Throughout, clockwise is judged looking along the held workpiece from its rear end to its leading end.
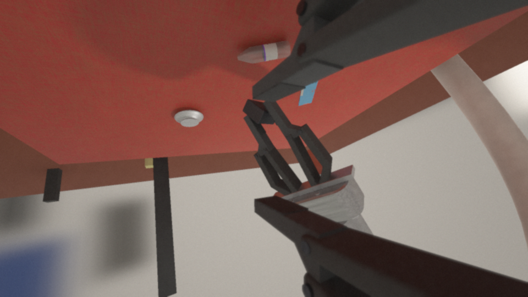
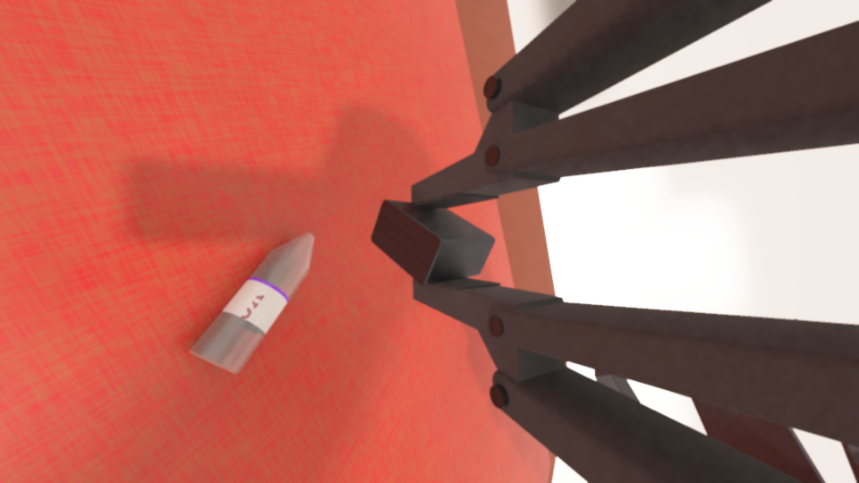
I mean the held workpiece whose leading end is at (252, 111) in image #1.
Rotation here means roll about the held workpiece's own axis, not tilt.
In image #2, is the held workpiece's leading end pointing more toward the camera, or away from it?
Away

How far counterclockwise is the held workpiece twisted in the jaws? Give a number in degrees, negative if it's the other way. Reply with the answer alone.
-29
